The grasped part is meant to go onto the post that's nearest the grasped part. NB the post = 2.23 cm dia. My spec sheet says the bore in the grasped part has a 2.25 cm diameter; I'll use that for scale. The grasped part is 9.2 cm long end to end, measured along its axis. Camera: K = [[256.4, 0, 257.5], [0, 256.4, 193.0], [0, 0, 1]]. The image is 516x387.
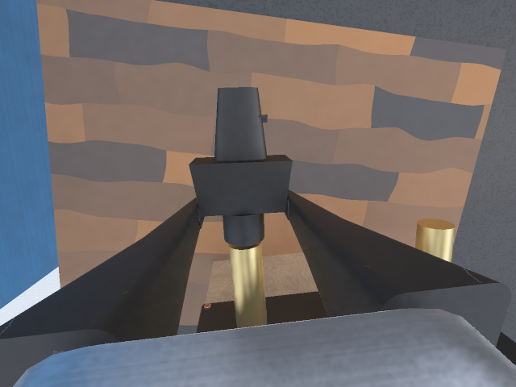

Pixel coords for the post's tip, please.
[244, 242]

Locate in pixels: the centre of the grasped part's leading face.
[244, 236]

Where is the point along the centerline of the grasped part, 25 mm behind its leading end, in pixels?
[242, 201]

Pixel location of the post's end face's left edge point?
[228, 244]

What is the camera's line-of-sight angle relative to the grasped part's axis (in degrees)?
64

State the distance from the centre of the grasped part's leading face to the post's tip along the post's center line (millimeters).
4.9

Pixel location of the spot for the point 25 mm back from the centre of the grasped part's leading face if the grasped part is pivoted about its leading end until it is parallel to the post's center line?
[241, 200]

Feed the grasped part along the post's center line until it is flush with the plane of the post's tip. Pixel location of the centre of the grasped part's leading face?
[244, 243]

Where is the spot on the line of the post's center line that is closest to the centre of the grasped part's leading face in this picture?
[244, 235]

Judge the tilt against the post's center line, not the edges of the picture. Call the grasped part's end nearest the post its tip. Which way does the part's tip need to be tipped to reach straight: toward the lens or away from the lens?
Toward the lens, by 4°.

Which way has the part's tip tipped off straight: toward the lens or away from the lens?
Away from the lens, by 4°.
